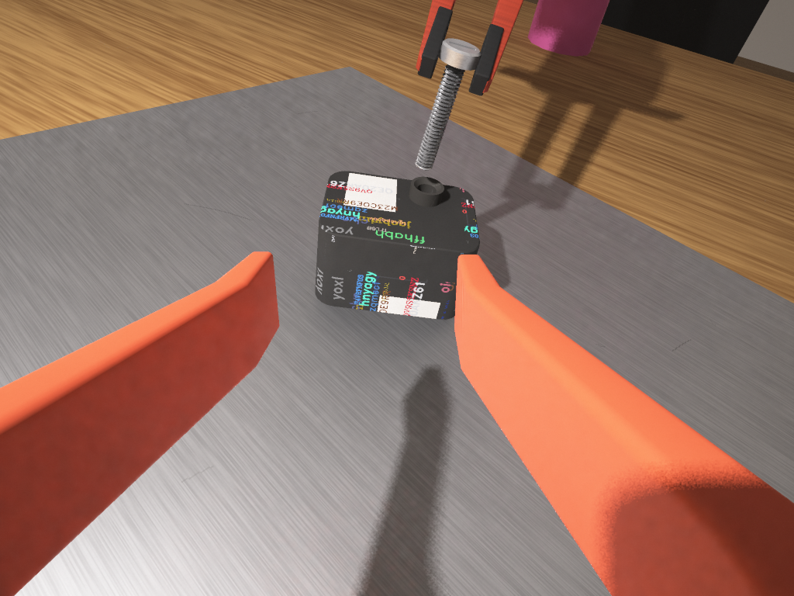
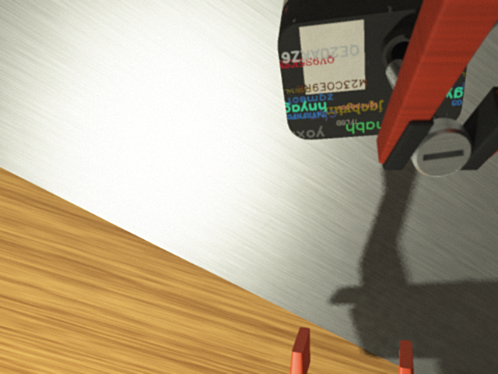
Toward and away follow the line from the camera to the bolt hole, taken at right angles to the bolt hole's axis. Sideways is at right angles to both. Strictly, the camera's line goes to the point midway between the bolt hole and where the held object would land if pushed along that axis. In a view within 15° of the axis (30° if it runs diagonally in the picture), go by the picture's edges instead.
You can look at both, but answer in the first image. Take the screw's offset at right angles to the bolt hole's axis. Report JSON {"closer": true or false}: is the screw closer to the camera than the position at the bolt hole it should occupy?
{"closer": true}

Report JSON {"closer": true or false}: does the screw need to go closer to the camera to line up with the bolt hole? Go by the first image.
{"closer": false}

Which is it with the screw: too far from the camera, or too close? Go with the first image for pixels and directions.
Too close to the camera, 0.8 mm.

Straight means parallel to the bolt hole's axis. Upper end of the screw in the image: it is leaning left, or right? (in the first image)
right

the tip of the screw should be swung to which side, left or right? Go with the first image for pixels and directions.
right

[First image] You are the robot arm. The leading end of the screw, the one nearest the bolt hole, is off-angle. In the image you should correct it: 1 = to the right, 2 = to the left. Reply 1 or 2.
1

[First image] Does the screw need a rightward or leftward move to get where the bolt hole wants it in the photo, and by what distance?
Rightward, 3.6 mm
